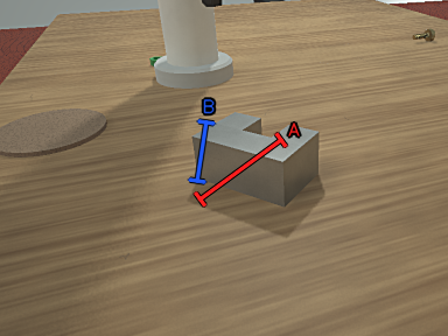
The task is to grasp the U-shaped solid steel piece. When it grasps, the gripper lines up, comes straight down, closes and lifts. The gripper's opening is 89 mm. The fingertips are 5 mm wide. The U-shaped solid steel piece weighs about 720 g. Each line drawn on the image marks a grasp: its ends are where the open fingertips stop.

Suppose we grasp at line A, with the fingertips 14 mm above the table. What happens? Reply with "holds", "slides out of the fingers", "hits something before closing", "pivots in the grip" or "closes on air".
holds
